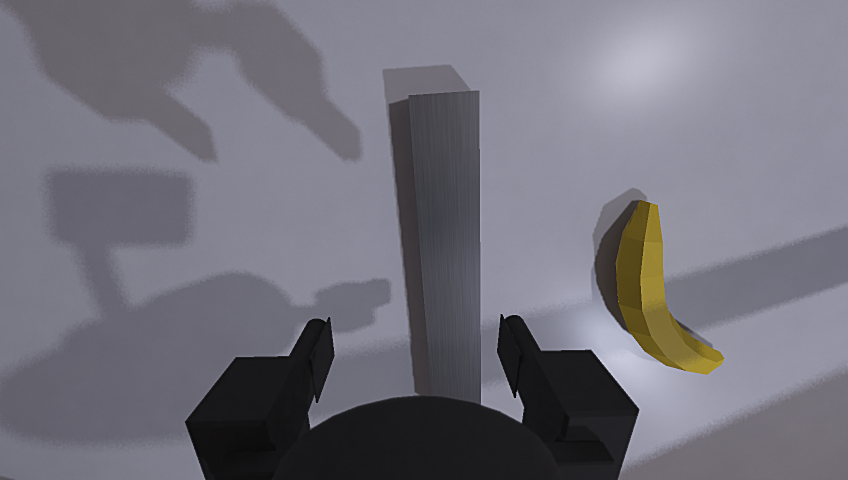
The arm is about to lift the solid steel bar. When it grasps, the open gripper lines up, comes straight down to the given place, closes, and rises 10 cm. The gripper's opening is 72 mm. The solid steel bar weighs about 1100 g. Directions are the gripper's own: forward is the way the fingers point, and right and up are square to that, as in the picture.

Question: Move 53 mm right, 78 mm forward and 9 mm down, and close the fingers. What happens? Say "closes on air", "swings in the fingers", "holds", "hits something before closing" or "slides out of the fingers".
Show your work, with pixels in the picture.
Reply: Open fingertips: [440, 274] and [543, 272]
Their height above the table: 4 mm
Way in: a finger hits the solid steel bar at [440, 294].
Answer: hits something before closing

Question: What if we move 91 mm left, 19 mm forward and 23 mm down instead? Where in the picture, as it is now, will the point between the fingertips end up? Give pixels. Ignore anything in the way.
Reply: [237, 353]

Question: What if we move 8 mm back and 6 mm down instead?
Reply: [416, 358]

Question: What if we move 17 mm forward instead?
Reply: [416, 312]

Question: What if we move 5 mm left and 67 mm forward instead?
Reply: [408, 269]

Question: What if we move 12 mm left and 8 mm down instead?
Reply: [389, 350]

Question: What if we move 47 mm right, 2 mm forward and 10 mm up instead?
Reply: [524, 309]

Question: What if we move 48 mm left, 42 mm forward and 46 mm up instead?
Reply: [321, 209]
